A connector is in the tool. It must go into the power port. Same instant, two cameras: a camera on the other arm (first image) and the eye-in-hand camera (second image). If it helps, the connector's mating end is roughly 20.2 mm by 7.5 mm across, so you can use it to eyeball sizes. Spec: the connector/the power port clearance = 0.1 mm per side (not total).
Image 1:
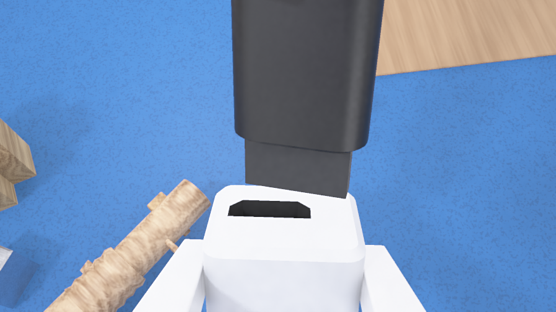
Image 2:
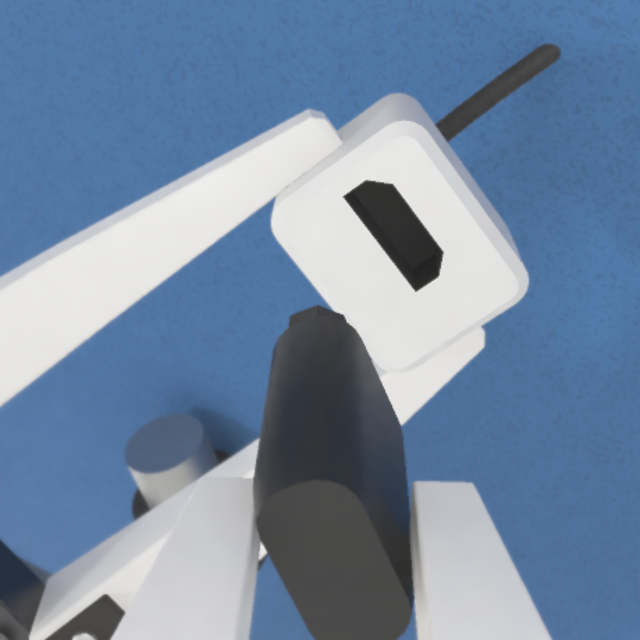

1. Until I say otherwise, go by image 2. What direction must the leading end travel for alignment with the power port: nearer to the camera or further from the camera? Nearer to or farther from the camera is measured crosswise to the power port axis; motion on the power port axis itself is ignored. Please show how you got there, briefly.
Image 2: leading end at [339, 362], power port at [399, 231]
Image 1: leading end at [298, 182], power port at [269, 208]
Let g be the gap along the axis, d the offset away from image 2's camera, and s the offset to the right in image 2
s ≈ -10.4 mm
In image 2 it looks 18.4 mm out along the axis: 0.32 g + 0.94 d + 0.09 s = 18.4
In image 1 it looks 5.3 mm out along the axis: 0.83 g - 0.32 d + 0.45 s = 5.3
Solving: g = 17.6 mm, d = 14.6 mm
So: Nearer

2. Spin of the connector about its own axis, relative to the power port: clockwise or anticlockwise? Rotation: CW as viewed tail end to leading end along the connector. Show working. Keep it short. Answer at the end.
Across its leading end, its midline runs from [316, 370] to [362, 353]
Matched to the power port, that would run from [319, 375] to [359, 349]
So it's rolled about 14° clockwise
So: Clockwise
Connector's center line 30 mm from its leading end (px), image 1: [305, 33]
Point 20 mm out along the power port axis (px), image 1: [270, 136]
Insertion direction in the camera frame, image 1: [-0.02, 0.89, 0.46]
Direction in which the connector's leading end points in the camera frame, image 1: [-0.02, 0.89, 0.46]
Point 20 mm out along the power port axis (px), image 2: [405, 276]
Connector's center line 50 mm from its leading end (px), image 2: [335, 563]
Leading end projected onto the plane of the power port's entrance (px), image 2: [340, 316]
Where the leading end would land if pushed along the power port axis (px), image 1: [295, 251]
